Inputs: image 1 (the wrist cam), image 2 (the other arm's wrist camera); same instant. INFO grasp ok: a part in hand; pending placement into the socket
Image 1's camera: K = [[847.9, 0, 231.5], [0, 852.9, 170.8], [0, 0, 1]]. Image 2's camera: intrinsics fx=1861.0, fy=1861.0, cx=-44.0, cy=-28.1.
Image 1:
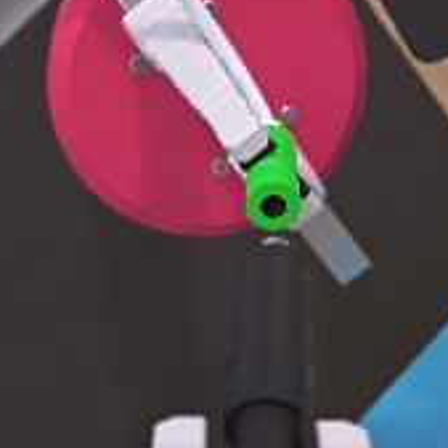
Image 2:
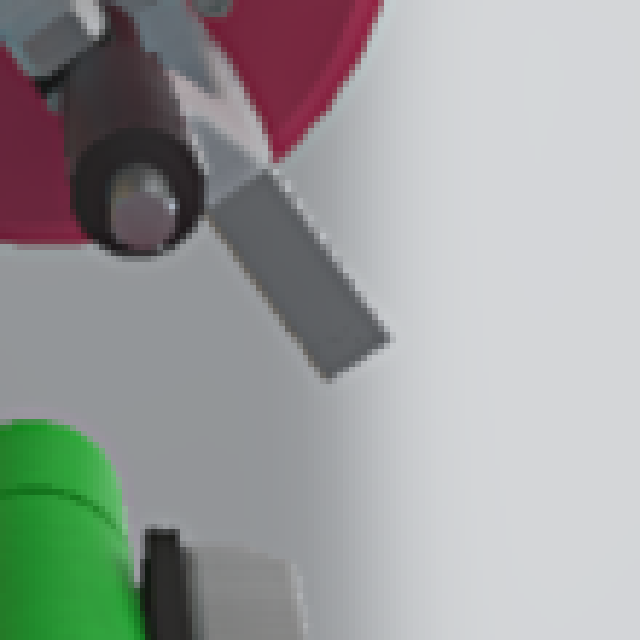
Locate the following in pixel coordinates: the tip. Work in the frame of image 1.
(275, 249)
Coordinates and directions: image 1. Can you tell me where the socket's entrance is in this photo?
(273, 206)
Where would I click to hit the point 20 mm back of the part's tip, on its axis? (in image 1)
(270, 344)
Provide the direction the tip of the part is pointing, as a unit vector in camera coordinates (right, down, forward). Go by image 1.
[0.07, -0.46, 0.89]
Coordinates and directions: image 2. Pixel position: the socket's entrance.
(30, 503)
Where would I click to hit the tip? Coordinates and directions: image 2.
(143, 220)
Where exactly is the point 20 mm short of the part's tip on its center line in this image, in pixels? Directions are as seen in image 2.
(125, 137)
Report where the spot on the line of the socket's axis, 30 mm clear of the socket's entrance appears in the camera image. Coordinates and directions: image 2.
(16, 280)
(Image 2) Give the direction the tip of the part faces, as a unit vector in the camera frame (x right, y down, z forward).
[-0.03, 0.18, -0.98]
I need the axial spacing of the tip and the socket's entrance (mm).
27.9 mm
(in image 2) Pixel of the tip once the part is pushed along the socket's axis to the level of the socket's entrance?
(194, 412)
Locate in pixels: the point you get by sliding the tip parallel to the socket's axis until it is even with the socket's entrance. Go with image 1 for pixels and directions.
(272, 155)
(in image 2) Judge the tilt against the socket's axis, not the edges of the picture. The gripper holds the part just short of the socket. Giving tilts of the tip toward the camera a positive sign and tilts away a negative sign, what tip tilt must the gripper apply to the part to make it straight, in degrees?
-2°
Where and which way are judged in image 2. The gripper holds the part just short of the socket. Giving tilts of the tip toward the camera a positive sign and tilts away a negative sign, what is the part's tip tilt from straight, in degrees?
+2°
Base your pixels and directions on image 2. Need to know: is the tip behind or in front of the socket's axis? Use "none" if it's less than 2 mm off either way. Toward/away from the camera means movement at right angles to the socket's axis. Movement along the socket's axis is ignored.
in front
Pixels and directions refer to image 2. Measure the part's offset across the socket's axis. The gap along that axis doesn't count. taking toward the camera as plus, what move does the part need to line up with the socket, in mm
-3.6 mm
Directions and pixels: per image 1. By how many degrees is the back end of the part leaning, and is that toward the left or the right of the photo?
2°, toward the left.
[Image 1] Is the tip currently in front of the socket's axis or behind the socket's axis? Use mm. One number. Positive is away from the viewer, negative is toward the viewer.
-9.5
